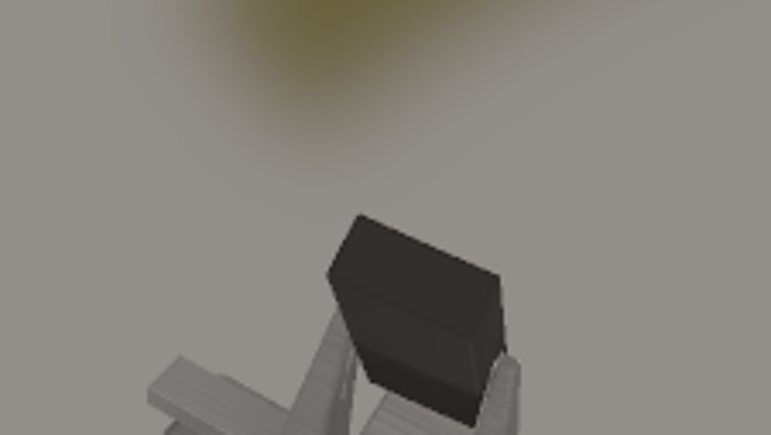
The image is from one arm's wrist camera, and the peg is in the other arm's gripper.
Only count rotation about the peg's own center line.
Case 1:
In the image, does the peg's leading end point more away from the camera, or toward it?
toward
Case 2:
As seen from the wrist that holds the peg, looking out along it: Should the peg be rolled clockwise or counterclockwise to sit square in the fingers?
counterclockwise
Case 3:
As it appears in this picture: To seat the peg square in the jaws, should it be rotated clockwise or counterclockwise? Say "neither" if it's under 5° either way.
neither
